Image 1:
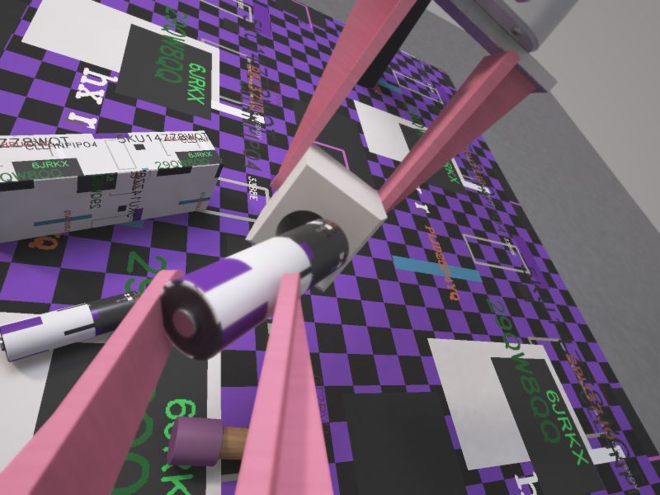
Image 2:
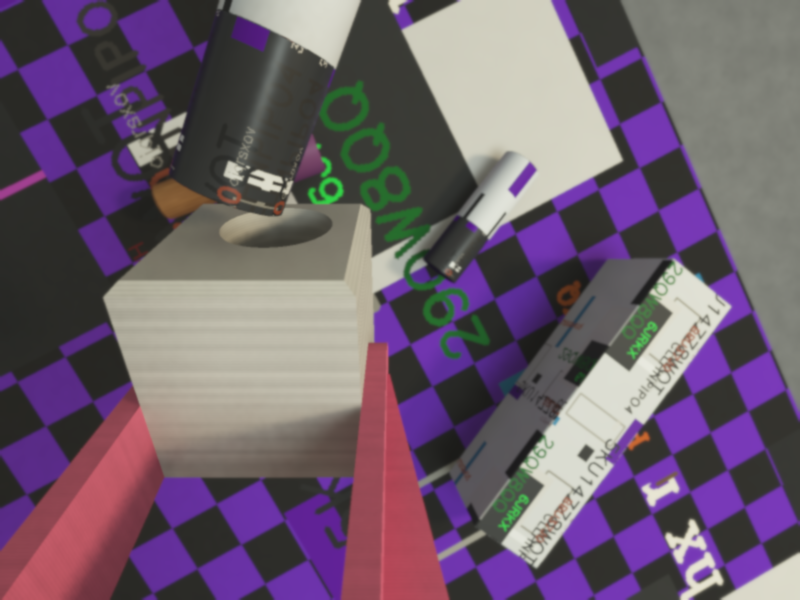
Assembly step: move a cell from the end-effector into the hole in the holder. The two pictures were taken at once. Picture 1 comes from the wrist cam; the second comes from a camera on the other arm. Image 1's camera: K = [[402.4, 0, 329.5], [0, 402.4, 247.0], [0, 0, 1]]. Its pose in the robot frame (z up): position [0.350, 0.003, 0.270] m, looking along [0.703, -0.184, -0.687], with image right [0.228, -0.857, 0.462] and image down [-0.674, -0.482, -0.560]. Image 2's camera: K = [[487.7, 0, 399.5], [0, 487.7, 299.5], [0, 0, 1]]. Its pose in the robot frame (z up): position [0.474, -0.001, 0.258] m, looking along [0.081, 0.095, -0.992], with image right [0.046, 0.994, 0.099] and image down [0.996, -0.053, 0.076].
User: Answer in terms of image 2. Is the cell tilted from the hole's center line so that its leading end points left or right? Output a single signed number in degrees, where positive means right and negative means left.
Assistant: -26
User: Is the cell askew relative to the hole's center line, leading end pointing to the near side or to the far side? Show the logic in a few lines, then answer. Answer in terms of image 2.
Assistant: If it were straight, the cell would be seen about 74° from end-on
It's seen about 79° from end-on
Its back end leans 79 - 74 = 5° to the far side, so its leading end points to the near side
Answer: near side
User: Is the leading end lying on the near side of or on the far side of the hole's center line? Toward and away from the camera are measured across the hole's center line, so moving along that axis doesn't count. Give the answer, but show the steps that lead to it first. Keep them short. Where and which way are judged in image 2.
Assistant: Image 2: leading end at [227, 194], hole at [277, 226]
Image 1: leading end at [324, 245], hole at [303, 237]
Let g be the gap along the axis, d the offset away from image 2's camera, and s the offset to the right in image 2
s ≈ -8.4 mm
In image 2 it looks 6.6 mm out along the axis: 0.94 g + 0.34 d + 0.01 s = 6.6
In image 1 it looks 1.4 mm out along the axis: 0.36 g + 0.92 d - 0.12 s = 1.4
Solving: g = 8.1 mm, d = -2.7 mm
Answer: near side
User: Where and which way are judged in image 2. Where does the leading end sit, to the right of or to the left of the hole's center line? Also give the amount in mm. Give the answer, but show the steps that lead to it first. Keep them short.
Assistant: Leading end at [227, 194], hole at [277, 226]
Gap along the axis ≈ 8.1 mm
Pushed straight in, it lands at [234, 235]
Its miss has a component of 43.2 px left
Scale that way ≈ 5.15 px/mm
Offset = 43.2 / 5.15 = 8.4 mm
Answer: 8.4 mm left
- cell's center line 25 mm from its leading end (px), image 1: [289, 264]
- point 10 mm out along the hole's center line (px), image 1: [301, 246]
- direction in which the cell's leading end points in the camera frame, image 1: [0.46, -0.27, 0.85]
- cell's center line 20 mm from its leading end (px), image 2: [262, 89]
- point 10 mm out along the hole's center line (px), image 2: [270, 177]
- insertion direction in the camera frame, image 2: [0.00, 0.87, 0.49]
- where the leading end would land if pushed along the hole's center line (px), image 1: [325, 237]
